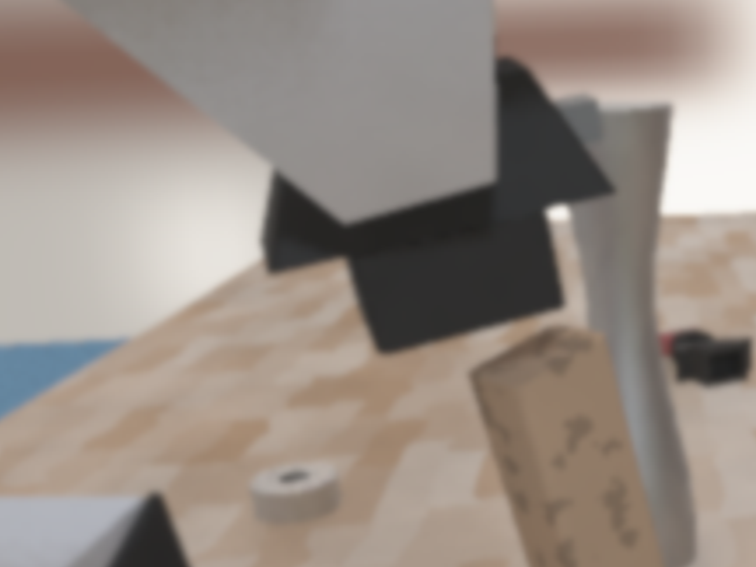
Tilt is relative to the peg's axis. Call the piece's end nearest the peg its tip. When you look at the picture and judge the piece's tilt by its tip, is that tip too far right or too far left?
The tip is too far left.
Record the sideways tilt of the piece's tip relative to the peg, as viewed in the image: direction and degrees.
Left, 3.5°
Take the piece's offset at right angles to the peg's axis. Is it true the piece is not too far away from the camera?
Yes
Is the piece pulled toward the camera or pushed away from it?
pulled
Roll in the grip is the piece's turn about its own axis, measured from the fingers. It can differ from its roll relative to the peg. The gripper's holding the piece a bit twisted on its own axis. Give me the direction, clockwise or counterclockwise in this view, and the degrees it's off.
Counterclockwise, 13.5°
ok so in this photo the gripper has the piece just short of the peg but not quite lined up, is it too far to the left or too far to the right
too far to the left
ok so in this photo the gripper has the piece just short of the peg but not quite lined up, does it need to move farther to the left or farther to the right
farther to the right
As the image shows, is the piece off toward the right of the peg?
No
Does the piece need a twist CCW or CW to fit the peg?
It needs a 26.2° twist CCW.
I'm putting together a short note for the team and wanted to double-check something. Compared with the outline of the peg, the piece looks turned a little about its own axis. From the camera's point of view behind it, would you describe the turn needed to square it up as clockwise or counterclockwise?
Counterclockwise
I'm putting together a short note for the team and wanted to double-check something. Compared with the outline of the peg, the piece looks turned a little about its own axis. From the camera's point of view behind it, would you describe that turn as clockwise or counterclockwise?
Clockwise
